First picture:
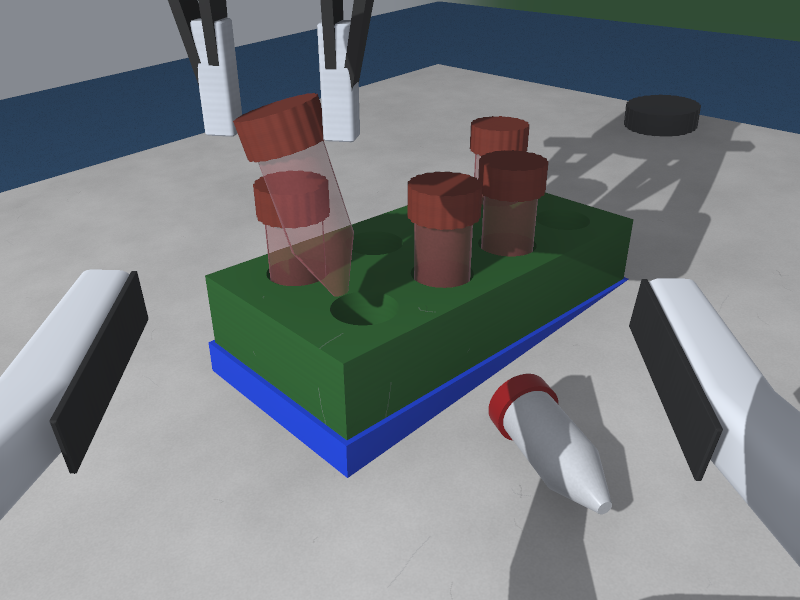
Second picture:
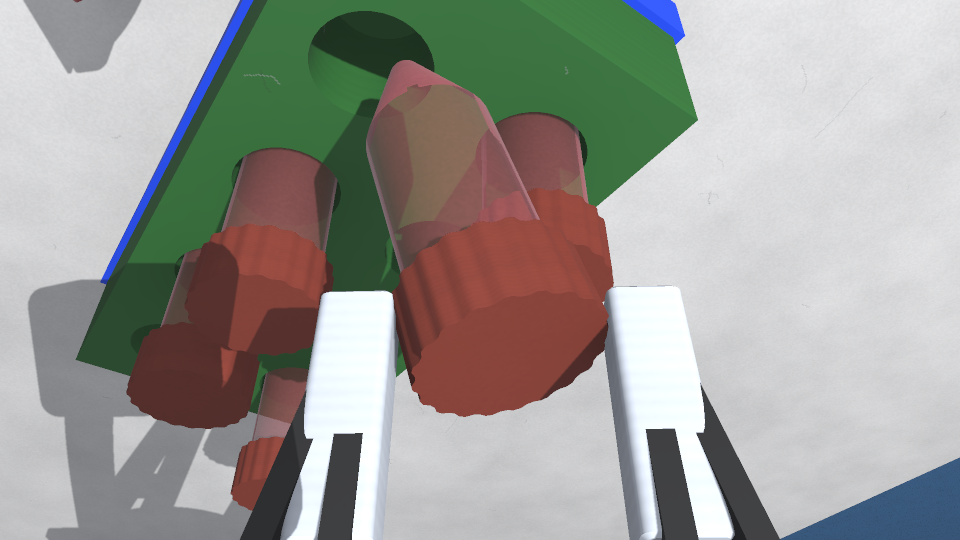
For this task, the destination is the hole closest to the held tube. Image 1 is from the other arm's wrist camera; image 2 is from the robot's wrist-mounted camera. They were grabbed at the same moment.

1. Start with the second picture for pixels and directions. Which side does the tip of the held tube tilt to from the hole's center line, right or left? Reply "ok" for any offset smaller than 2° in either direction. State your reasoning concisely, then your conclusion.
Tip at (405, 72)
50 mm back along its center line: (484, 283)
If it were straight, that would be at (382, 295)
The difference has a component of 99.1 px right
At about 7.39 px/mm, that's 99.1 / 7.39 = 13.4 mm
Its rear end leans asin(13.4 / 50) = 16° that way, so its tip points left
Answer: Left

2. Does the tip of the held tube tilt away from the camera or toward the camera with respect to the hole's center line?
Away

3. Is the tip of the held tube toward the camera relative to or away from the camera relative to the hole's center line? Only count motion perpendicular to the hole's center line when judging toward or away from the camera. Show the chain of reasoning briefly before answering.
The second picture: tip at (405, 72), hole at (371, 67)
The first picture: tip at (340, 292), hole at (364, 307)
Let g be the gap along the axis, d the offset away from the second picture's camera, and s the offset to the right in the second picture
s ≈ 6.1 mm
In the second picture it looks -0.3 mm out along the axis: 0.58 g + 0.81 d - 0.03 s = -0.3
In the first picture it looks 5.2 mm out along the axis: 0.87 g + 0.44 d + 0.22 s = 5.2
Solving: g = 7.1 mm, d = -5.2 mm
Answer: Toward
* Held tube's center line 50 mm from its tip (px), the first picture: (290, 148)
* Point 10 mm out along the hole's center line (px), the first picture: (363, 281)
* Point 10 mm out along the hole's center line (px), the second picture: (366, 101)
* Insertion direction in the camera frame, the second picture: [0.00, -0.77, 0.64]
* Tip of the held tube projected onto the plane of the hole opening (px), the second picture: (407, 49)
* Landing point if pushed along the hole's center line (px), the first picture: (341, 311)

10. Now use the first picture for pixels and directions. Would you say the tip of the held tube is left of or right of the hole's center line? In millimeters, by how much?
Left, 7.8 mm

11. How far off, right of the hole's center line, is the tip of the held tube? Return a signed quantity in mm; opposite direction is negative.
-7.8
